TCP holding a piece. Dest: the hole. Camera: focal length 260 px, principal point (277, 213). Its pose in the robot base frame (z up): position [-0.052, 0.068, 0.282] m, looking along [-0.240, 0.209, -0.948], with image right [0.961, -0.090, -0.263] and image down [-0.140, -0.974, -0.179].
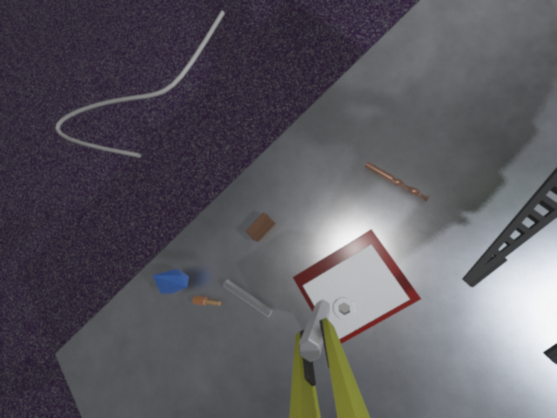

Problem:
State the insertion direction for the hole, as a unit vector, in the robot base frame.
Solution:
[0.00, 0.00, -1.00]
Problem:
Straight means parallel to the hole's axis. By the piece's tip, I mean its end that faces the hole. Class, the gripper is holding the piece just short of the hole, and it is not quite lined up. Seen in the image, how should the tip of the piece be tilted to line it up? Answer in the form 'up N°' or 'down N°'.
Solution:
down 7°
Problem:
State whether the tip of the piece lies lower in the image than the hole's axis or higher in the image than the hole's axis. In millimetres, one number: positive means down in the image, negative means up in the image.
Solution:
-7.9
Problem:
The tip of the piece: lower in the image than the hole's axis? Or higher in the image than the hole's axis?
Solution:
Higher
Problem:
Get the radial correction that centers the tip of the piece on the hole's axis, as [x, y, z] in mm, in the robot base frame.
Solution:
[10.7, -9.0, 0.0]
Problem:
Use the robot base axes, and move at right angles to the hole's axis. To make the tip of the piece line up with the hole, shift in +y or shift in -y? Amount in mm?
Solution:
-y, 9.0 mm
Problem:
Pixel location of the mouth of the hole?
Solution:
(344, 308)
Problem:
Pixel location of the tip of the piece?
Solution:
(323, 306)
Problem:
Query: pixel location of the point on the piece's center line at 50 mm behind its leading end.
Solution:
(312, 338)
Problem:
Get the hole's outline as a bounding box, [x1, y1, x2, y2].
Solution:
[338, 302, 350, 315]
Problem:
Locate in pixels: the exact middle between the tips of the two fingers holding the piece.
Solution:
(314, 328)
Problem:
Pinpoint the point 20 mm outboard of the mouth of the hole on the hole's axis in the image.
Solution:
(343, 313)
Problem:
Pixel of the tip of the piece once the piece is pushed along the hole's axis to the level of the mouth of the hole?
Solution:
(328, 297)
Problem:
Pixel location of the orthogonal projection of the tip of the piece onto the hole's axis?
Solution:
(342, 321)
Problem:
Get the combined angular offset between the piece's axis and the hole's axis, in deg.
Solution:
7°
